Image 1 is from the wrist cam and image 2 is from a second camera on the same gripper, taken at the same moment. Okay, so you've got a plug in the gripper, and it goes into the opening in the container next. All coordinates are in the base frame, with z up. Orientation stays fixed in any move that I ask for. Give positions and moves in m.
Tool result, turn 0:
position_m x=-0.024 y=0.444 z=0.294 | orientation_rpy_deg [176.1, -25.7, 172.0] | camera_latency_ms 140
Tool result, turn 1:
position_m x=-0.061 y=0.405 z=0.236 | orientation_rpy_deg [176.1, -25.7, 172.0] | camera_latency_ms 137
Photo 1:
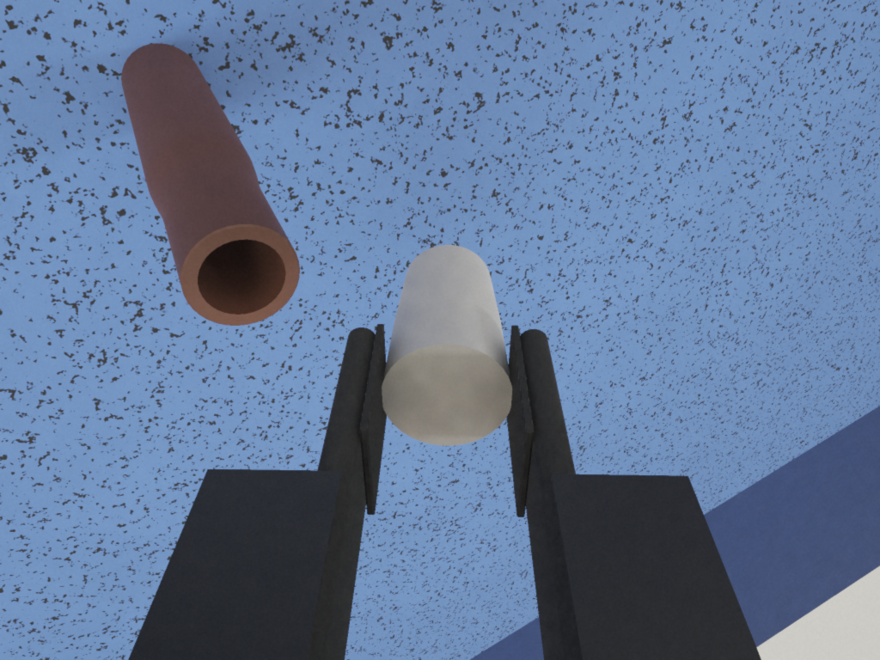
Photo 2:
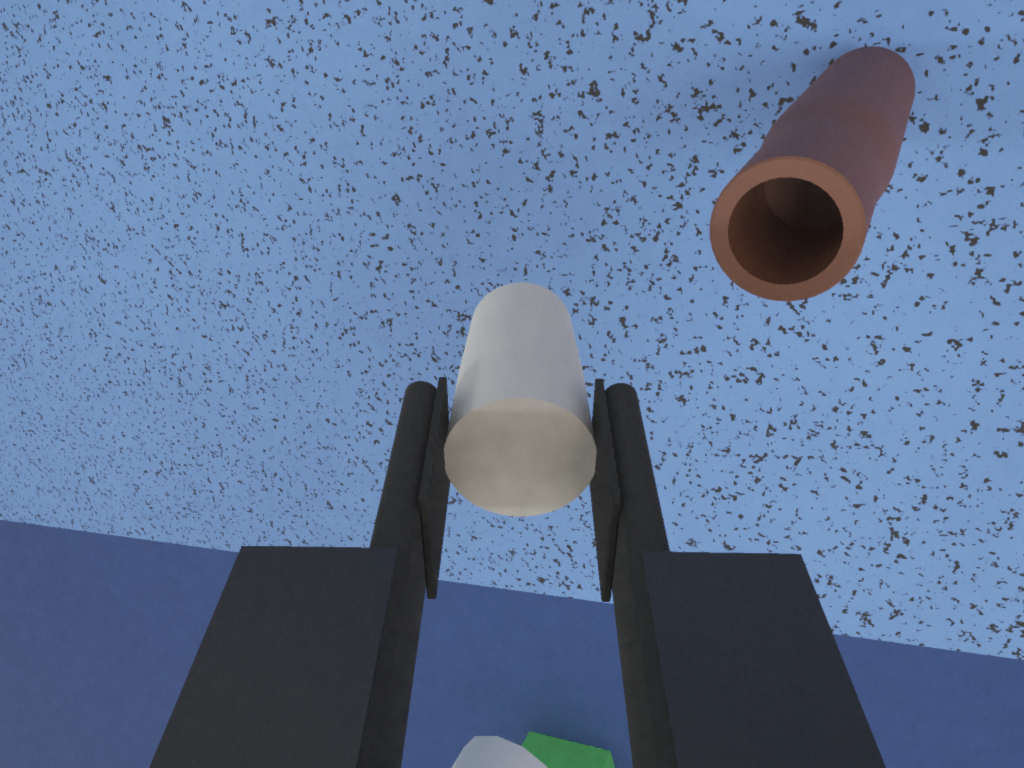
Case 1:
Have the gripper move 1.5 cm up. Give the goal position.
x=-0.061 y=0.405 z=0.251
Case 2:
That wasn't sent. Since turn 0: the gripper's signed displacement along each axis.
x=-0.037 y=-0.039 z=-0.058
